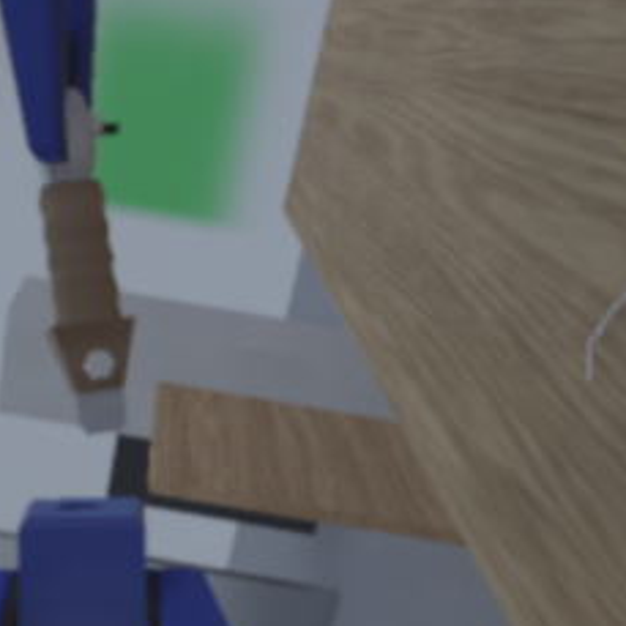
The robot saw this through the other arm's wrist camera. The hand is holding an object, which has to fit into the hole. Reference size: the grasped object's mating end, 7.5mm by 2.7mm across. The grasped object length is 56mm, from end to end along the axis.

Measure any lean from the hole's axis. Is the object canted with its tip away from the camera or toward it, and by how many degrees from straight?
Tip toward the camera, 11°

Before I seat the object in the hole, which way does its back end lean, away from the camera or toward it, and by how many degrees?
Away from the camera, by 11 degrees.

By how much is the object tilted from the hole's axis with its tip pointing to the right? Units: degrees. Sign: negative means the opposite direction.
+7

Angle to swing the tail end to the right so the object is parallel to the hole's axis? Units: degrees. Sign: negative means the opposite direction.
+7

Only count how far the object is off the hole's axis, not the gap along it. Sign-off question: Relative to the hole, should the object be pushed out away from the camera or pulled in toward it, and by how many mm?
Out away from the camera, 5 mm

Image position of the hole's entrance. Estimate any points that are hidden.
[79, 505]

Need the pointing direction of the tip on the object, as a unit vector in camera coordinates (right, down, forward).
[0.15, 0.97, -0.19]

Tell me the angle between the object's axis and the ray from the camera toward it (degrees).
88

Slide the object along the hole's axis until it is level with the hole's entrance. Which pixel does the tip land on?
[104, 514]

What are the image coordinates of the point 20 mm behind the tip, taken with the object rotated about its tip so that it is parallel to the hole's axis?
[102, 302]
